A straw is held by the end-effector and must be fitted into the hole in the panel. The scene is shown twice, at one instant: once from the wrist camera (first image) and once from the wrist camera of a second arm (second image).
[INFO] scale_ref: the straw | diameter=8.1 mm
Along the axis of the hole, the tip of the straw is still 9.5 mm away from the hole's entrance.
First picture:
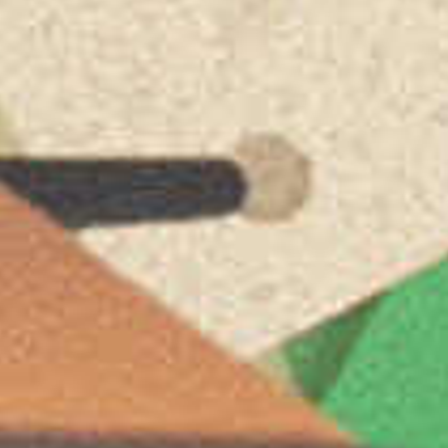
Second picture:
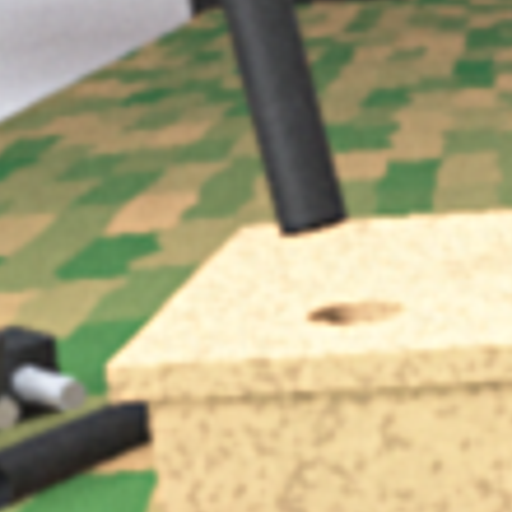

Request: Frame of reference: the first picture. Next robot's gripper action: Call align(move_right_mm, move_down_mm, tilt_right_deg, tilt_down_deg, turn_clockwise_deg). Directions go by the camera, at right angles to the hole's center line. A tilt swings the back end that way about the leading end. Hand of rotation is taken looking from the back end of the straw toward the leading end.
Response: align(5.4, 0.1, 19, 8, 0)
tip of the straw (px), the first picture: x=217, y=187
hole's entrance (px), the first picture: x=266, y=178
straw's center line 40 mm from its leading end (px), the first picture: x=59, y=193
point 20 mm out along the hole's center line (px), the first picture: x=257, y=206
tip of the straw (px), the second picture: x=314, y=228
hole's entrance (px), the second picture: x=357, y=312
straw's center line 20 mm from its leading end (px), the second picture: x=272, y=60
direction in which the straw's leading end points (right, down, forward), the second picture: [0.25, 0.97, -0.06]
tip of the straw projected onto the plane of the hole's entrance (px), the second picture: x=322, y=308
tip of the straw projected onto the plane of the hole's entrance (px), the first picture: x=222, y=175
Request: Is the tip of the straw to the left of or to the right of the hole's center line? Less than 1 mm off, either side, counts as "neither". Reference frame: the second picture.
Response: left
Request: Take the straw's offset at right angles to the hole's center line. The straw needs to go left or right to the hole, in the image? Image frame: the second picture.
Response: Right
